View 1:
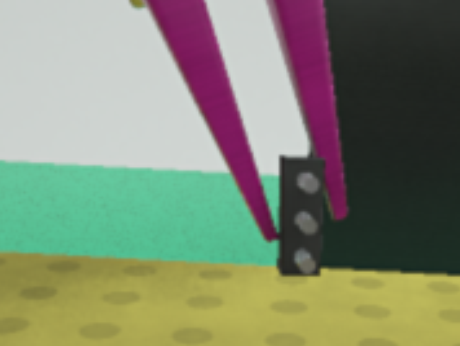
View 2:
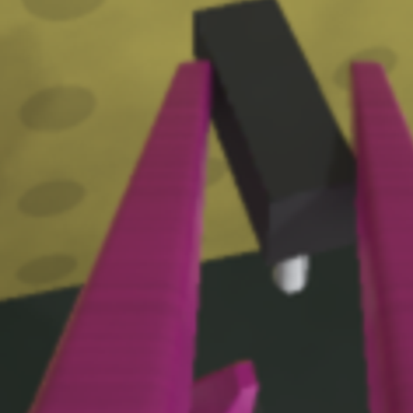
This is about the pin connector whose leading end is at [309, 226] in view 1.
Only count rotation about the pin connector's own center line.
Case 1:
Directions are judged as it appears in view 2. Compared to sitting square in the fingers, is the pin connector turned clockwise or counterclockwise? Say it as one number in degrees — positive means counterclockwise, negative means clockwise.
18.7
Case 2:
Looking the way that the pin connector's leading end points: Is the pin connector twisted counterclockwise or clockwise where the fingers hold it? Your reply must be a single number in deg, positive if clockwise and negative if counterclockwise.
-18.7
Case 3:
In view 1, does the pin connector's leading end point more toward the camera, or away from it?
Toward
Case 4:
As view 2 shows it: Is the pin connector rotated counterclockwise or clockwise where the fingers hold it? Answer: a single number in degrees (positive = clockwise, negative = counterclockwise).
-18.7
